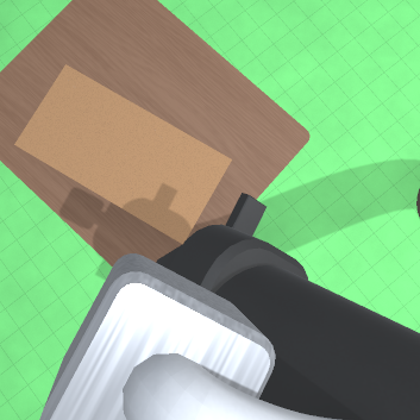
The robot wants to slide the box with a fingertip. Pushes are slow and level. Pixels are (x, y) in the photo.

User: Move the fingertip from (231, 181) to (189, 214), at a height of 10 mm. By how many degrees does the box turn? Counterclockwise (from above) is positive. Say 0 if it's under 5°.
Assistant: -9
